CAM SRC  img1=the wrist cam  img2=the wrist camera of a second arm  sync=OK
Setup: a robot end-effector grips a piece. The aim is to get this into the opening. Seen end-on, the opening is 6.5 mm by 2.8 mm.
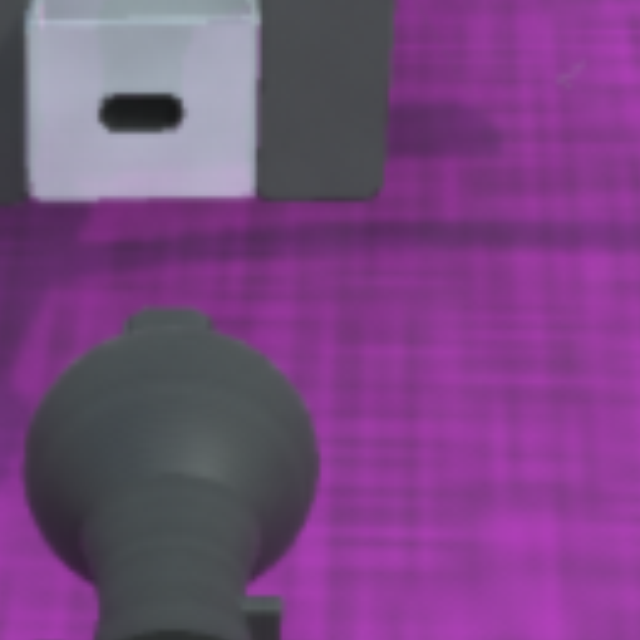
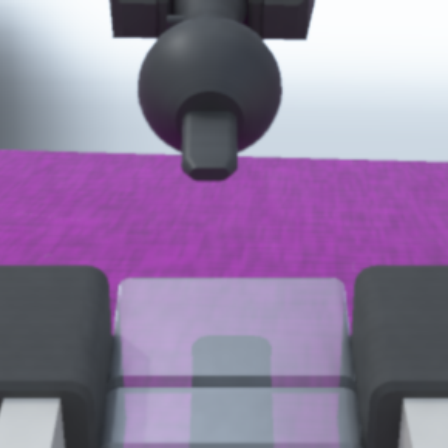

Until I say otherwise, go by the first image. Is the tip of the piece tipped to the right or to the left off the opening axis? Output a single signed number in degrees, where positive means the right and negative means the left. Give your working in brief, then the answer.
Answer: Tip at [168, 318]
30 mm back along its center line: [170, 525]
If it were straight, that would be at [165, 524]
The difference has a component of 5.4 px to the right
At about 18.12 px/mm, that's 5.4 / 18.12 = 0.3 mm
Its rear end leans asin(0.3 / 30) = 1° that way, so its tip points to the left
=> -1
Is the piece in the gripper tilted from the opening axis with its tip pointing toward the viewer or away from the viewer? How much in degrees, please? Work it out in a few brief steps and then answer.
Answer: If it were straight, the piece would be seen about 22° from end-on
It's seen about 22° from end-on
Its rear end leans 22 - 22 = 0°
=> 0°
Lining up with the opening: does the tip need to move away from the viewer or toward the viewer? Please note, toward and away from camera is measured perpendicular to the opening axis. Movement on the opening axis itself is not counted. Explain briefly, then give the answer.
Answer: The first image: tip at [168, 318], opening at [140, 112]
The second image: tip at [209, 174], opening at [231, 351]
Let g be the gap along the axis, d the offset away from the first image's camera, and s the offset to the right in the first image
s ≈ 2.4 mm
In the first image it looks 13.1 mm out along the axis: 0.3 g + 0.95 d - 0.02 s = 13.1
In the second image it looks 18.6 mm out along the axis: 0.55 g - 0.83 d - 0.01 s = 18.6
Solving: g = 37.1 mm, d = 2.1 mm
=> toward
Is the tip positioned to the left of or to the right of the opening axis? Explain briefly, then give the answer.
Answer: Tip at [168, 318], opening at [140, 112]
Gap along the axis ≈ 37.2 mm
Pushed straight in, it lands at [170, 140]
Its miss has a component of 30.4 px to the right
Scale that way ≈ 12.75 px/mm
Offset = 30.4 / 12.75 = 2.4 mm
=> right
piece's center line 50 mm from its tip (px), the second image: [210, 4]
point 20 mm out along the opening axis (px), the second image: [231, 234]
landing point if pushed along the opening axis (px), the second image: [204, 373]
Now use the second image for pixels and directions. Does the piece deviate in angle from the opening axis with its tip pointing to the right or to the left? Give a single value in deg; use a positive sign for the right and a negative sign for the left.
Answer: +1
